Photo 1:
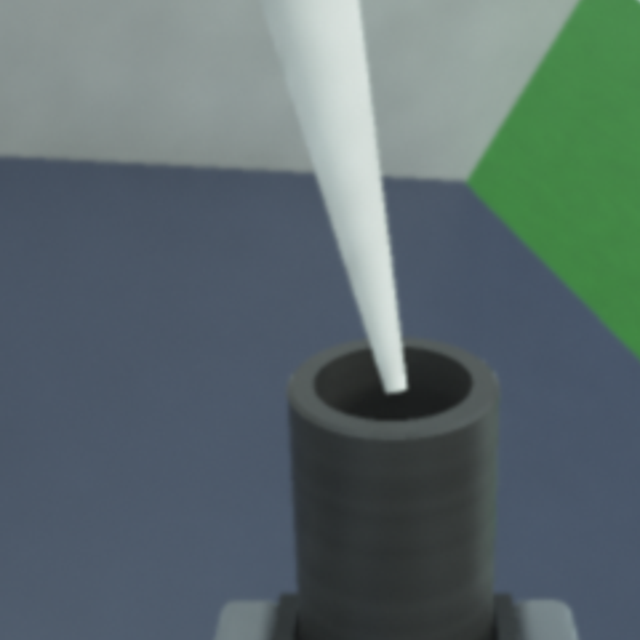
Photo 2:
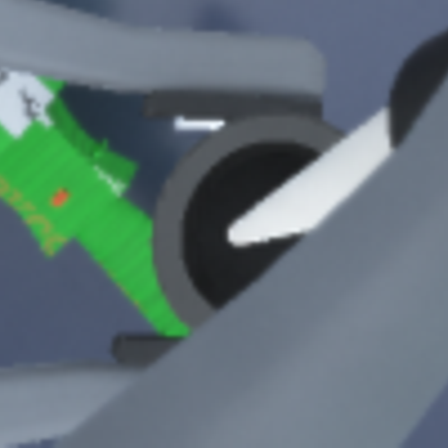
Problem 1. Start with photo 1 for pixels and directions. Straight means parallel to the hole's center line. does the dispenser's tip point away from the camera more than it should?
no
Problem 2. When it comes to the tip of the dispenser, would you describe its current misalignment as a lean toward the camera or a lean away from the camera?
Toward
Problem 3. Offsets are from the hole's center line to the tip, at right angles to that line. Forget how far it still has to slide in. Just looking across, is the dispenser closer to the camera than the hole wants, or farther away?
closer
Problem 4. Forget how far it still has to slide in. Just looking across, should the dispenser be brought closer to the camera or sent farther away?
farther away
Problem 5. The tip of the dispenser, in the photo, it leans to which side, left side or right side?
right
